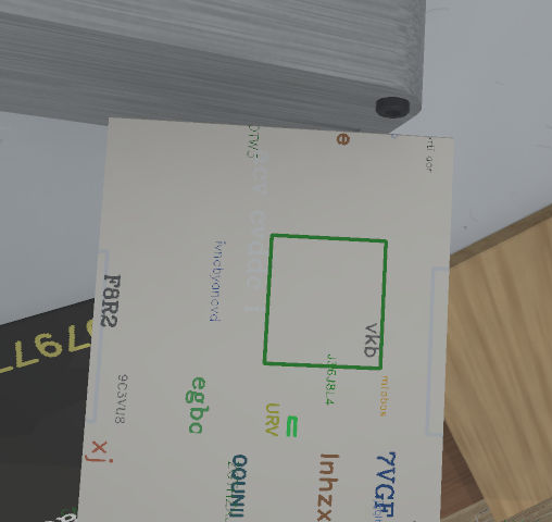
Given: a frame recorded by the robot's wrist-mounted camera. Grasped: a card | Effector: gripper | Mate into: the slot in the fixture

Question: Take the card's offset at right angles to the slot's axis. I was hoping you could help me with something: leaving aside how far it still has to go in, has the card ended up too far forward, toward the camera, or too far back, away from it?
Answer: forward

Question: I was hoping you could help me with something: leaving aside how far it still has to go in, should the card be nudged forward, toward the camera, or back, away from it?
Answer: back

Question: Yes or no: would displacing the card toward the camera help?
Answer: No

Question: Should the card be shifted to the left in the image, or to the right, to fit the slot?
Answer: It should be shifted to the left.

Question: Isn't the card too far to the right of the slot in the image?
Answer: Yes
